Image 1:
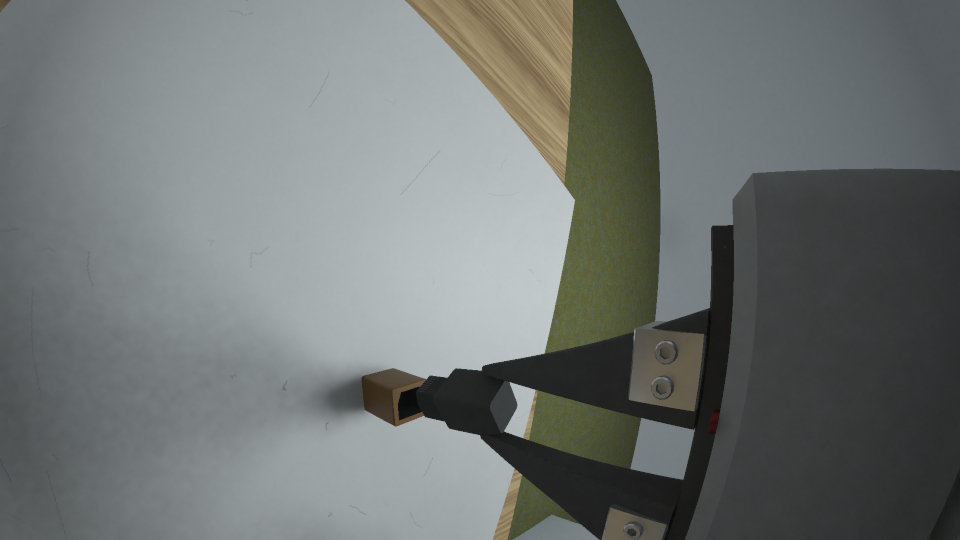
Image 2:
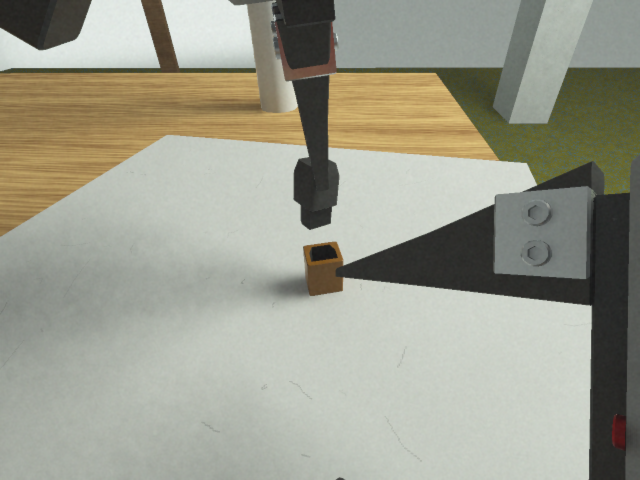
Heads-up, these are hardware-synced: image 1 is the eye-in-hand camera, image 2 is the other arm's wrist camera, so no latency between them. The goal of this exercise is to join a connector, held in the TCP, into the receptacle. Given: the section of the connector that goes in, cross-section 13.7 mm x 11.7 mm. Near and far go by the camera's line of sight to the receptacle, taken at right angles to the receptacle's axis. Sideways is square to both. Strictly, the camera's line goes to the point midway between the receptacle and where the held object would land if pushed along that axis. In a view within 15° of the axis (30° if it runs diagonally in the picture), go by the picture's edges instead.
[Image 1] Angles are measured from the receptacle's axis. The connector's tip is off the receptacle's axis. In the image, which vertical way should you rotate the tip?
Up
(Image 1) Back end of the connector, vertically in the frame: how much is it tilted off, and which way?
8°, up
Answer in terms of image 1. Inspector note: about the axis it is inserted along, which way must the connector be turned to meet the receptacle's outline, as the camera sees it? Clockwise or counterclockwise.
clockwise
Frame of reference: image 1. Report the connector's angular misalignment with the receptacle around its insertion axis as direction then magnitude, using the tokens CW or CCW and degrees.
CCW 26
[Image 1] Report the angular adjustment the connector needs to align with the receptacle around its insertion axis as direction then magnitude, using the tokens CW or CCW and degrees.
CW 26
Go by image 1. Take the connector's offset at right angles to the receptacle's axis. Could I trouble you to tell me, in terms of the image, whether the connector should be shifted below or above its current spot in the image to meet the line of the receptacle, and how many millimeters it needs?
Below, 5.7 mm
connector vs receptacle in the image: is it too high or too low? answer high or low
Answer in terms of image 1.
high
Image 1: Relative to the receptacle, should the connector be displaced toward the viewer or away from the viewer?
Away from the viewer
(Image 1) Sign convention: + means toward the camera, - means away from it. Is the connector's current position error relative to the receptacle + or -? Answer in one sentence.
The error is +.
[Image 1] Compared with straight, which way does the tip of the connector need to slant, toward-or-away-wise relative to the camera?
Away from the camera
